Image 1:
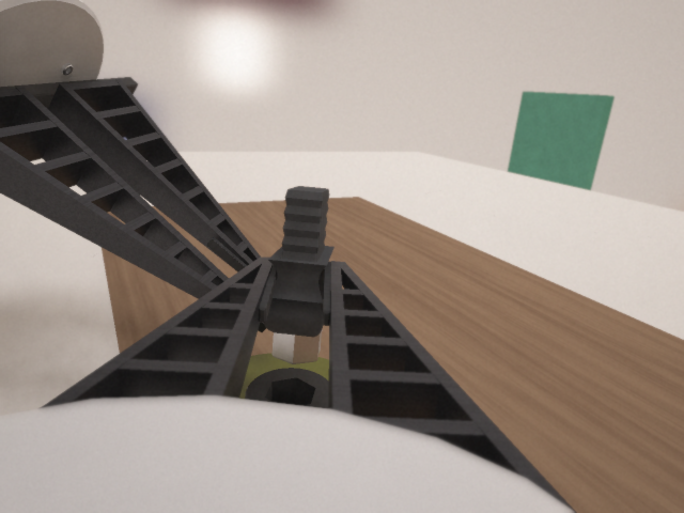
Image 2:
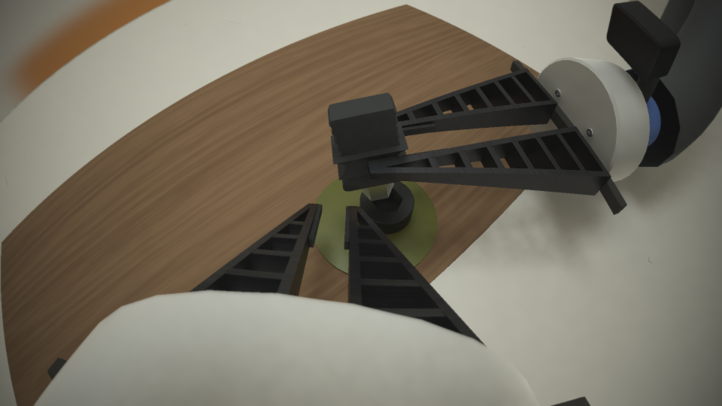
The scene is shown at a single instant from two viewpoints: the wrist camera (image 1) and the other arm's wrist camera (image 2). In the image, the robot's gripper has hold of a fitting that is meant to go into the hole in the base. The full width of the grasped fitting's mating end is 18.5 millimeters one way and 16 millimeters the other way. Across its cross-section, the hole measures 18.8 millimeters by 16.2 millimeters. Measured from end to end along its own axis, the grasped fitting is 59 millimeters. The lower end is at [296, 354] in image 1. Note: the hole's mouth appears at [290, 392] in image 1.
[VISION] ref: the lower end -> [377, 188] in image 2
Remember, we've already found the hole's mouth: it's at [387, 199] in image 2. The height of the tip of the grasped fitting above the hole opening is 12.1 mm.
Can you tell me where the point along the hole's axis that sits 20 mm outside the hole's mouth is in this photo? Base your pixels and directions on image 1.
[293, 343]
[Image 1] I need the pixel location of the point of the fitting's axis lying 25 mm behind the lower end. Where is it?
[301, 286]
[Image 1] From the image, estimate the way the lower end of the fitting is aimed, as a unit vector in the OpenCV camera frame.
[-0.09, 0.98, 0.20]
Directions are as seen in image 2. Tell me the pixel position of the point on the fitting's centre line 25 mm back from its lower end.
[371, 158]
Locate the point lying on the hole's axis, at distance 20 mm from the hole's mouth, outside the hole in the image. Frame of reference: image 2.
[389, 179]
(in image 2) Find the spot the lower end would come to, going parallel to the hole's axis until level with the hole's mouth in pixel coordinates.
[377, 200]
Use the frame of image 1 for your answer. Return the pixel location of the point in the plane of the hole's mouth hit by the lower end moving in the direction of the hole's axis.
[295, 382]
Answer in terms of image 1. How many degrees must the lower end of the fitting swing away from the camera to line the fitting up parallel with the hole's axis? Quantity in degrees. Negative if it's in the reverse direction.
8
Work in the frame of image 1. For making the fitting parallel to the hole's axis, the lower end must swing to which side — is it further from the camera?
yes
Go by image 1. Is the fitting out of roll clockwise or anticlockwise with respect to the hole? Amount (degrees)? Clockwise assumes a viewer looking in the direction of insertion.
anticlockwise, 4°
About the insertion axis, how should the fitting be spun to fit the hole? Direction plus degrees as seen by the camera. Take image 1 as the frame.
CW 4°
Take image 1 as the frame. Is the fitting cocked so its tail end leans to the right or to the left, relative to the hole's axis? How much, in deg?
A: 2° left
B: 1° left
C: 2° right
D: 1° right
C
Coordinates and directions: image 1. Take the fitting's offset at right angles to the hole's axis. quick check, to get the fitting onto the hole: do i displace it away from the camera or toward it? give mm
toward the camera, 5.8 mm
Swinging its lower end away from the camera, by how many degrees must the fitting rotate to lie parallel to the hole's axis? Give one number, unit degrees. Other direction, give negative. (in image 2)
-1
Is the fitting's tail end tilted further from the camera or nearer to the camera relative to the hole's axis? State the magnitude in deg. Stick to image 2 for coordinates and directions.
nearer, 1°
